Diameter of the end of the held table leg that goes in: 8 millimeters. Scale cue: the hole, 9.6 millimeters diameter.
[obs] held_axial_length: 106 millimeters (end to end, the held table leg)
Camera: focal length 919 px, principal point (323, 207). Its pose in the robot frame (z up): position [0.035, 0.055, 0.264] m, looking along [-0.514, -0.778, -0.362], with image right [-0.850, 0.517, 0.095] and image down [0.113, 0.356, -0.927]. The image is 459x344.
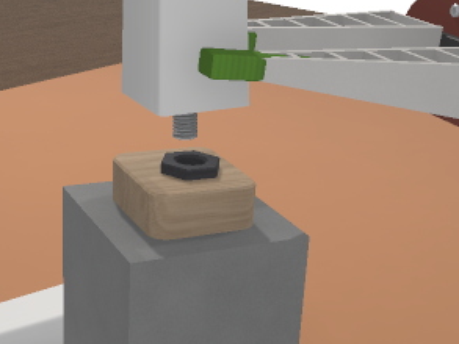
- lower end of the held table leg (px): (184, 136)
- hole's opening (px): (190, 159)
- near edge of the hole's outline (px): (190, 164)
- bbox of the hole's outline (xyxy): [176, 155, 205, 164]
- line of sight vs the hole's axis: 71 deg
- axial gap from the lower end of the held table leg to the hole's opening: 11.6 mm
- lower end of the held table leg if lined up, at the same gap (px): (192, 126)
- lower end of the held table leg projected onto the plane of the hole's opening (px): (183, 171)
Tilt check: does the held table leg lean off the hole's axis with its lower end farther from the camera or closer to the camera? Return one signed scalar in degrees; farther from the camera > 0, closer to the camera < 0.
+1
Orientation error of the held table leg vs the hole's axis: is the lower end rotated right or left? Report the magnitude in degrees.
right, 2 deg
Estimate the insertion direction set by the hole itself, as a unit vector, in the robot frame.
[0.00, 0.00, -1.00]
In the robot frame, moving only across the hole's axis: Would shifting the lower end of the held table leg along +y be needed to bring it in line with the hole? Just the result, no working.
no
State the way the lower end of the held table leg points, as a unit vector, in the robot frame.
[-0.04, 0.00, -1.00]
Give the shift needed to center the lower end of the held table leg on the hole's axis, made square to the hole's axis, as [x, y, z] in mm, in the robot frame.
[-6.9, -9.8, 0.0]
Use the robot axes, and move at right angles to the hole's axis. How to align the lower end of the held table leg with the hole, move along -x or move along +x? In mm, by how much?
-x, 6.9 mm
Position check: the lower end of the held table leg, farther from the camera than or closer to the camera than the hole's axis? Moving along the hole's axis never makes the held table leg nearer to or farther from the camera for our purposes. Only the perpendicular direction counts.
closer
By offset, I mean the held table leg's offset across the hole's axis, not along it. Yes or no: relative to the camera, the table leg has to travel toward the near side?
No
